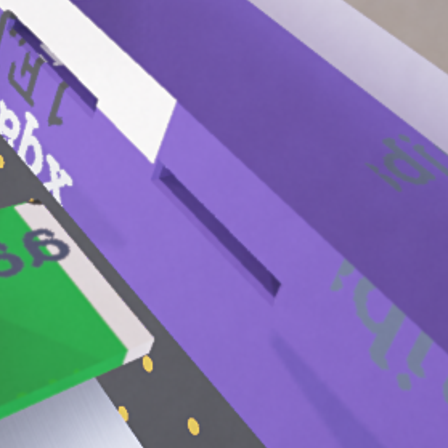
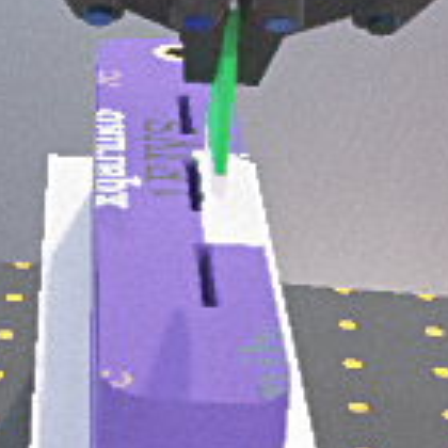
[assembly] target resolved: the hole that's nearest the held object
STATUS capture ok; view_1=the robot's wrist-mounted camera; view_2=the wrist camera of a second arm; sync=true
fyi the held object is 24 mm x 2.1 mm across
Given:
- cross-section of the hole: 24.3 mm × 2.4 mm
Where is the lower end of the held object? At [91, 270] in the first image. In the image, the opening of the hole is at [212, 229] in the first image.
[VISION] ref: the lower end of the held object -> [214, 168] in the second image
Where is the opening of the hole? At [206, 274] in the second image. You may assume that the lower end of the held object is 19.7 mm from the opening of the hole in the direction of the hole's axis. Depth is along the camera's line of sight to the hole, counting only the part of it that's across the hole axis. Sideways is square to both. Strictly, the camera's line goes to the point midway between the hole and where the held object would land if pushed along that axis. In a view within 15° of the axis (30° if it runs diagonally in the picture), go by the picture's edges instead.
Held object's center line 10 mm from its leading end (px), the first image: [16, 296]
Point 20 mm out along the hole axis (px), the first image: [89, 271]
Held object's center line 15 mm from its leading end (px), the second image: [220, 85]
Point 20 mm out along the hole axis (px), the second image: [214, 167]
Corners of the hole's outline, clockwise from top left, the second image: [196, 244], [209, 245], [218, 305], [203, 304]
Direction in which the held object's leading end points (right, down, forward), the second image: [0.00, 0.93, 0.36]
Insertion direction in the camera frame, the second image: [0.00, 0.93, 0.36]
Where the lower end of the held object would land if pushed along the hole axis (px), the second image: [206, 273]
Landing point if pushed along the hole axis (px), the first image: [212, 228]
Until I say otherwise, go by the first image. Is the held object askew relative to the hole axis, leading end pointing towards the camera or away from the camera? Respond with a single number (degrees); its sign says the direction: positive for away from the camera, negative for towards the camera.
0.1
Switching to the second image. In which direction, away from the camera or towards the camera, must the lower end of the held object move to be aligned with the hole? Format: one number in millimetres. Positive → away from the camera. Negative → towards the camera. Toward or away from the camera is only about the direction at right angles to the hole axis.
0.0
